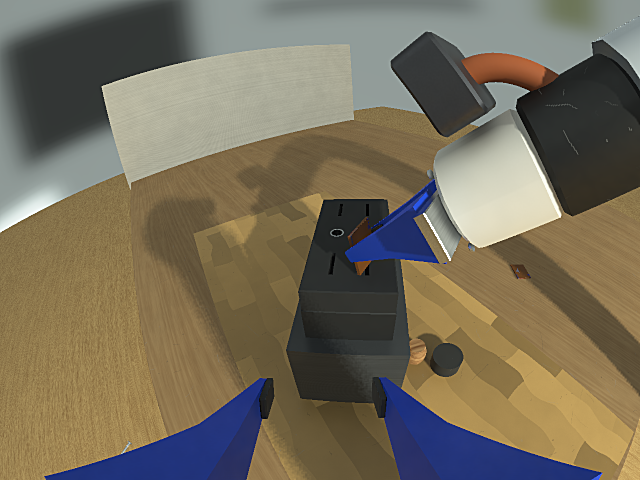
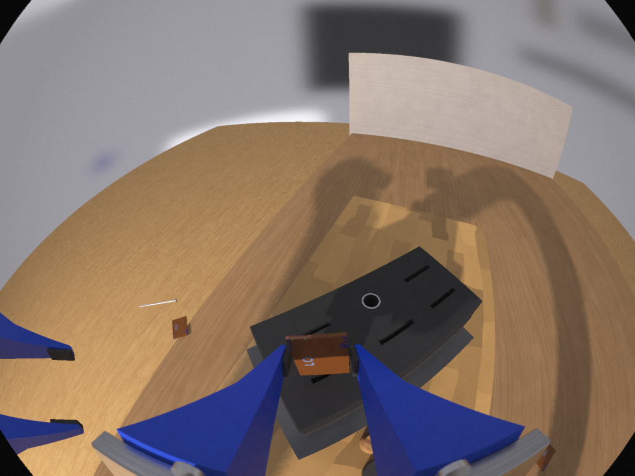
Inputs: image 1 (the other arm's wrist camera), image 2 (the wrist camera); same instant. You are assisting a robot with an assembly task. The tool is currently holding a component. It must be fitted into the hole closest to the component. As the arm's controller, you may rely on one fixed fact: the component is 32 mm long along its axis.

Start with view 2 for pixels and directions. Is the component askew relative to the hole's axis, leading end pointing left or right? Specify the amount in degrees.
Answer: 5 degrees right
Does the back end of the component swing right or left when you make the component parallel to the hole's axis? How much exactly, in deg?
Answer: 5 degrees right
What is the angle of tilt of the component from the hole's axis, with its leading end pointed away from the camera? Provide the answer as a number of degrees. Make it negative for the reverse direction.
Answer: -10
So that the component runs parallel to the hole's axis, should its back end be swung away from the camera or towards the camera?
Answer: towards
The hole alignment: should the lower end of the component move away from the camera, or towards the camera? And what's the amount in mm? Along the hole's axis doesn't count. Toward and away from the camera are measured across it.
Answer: 2.5 mm away
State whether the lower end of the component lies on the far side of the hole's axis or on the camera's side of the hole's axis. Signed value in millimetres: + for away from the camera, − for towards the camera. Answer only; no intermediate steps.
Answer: -2.5
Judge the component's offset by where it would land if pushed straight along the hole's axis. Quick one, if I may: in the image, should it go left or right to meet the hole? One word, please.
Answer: right
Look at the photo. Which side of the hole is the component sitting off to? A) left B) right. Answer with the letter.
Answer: A
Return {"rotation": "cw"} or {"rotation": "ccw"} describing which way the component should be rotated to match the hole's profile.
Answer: {"rotation": "ccw"}
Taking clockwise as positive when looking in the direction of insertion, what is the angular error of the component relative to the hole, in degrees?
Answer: 28°
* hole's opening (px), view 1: [367, 264]
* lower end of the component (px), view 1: [367, 264]
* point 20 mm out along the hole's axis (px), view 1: [367, 241]
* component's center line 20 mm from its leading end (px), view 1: [361, 241]
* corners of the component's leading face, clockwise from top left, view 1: [373, 254], [376, 254], [360, 275], [357, 275]
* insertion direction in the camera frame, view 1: [0.08, 0.83, 0.56]
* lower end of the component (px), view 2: [324, 372]
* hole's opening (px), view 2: [333, 370]
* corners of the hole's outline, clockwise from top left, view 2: [310, 378], [353, 356], [356, 360], [313, 383]
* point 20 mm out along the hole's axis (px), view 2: [334, 356]
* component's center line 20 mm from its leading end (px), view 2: [319, 352]
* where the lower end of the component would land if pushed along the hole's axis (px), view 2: [324, 374]
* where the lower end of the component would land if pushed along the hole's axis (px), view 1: [367, 268]
